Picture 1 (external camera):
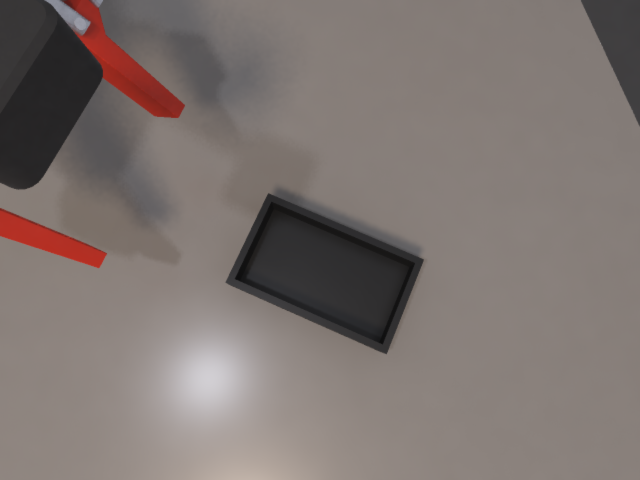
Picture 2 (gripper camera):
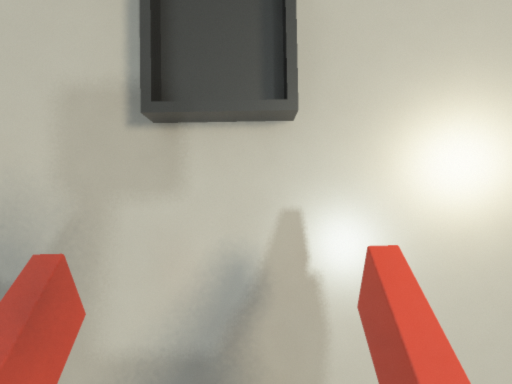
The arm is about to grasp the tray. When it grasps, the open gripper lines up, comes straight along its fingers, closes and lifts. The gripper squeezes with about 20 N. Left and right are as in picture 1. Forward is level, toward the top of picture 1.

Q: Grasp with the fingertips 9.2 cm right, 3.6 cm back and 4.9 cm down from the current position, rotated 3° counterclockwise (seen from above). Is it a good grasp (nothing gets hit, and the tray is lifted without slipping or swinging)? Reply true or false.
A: true
